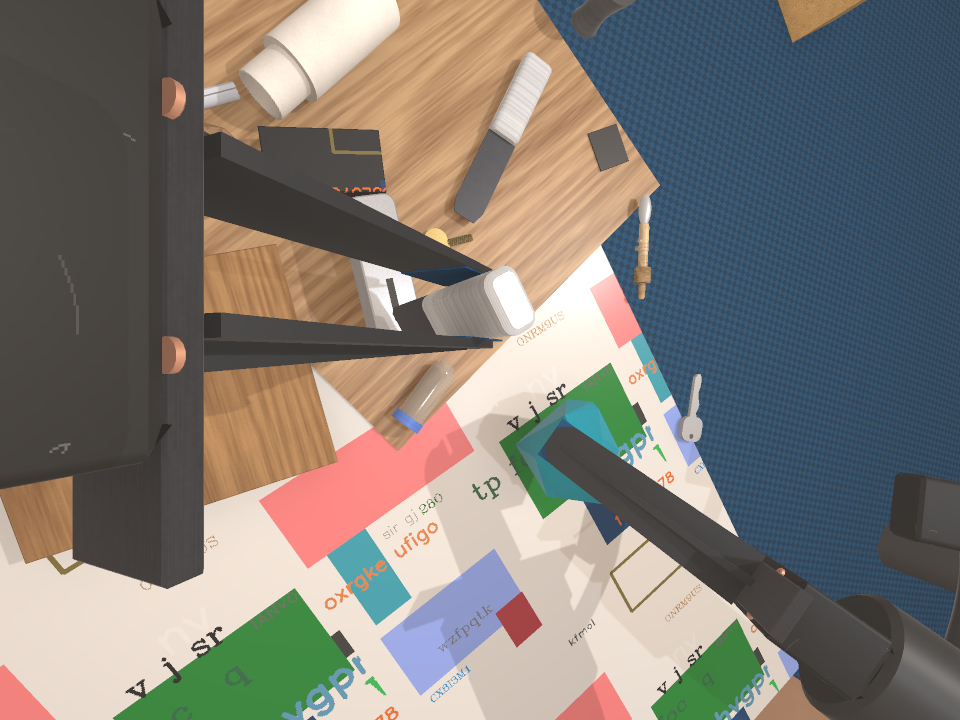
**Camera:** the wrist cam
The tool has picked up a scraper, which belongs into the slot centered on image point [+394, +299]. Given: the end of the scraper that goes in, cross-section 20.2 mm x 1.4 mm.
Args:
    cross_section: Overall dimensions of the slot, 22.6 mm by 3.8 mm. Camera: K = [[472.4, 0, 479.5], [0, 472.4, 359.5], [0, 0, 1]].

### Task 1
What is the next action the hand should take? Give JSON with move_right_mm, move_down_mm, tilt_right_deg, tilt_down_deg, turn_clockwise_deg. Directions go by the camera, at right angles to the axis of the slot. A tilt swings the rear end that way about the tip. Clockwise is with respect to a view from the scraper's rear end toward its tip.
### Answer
{"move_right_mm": -1.9, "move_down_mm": -14.2, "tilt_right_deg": -6, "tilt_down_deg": 2, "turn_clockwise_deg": 16}
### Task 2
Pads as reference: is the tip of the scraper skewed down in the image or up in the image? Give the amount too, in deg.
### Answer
0°
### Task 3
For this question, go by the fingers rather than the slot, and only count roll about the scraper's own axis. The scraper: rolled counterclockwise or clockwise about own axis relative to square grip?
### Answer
counterclockwise
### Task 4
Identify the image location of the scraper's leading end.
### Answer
[399, 326]
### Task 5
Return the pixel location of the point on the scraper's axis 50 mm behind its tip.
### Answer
[433, 318]
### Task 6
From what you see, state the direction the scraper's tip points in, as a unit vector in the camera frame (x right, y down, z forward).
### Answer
[-0.44, 0.00, 0.90]
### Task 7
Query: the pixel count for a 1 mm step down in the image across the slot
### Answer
1.9
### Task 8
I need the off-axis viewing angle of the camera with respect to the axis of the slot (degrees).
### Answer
12°
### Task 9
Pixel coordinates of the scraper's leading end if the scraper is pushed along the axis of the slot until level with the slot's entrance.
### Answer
[397, 326]
